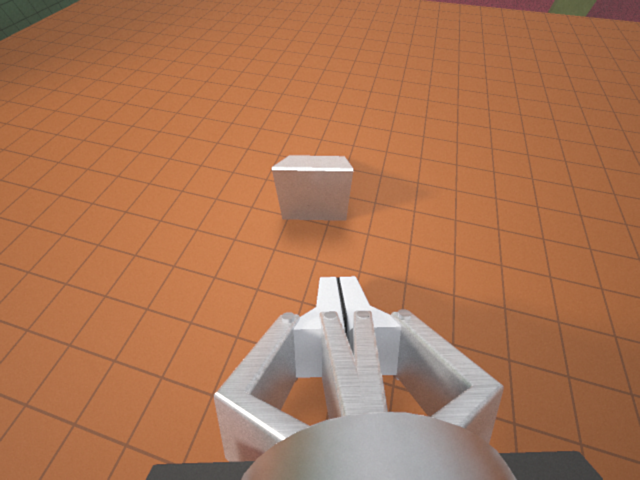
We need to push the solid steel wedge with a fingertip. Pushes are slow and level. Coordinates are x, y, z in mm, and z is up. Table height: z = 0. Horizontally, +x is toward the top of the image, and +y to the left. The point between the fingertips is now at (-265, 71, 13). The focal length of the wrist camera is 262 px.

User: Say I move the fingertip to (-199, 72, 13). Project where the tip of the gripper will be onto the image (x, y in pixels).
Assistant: (333, 195)

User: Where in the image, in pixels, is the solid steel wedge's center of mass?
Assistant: (314, 180)

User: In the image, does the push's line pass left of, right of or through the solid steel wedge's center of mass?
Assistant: Right of it

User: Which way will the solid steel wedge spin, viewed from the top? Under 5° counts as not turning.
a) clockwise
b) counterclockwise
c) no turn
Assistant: b
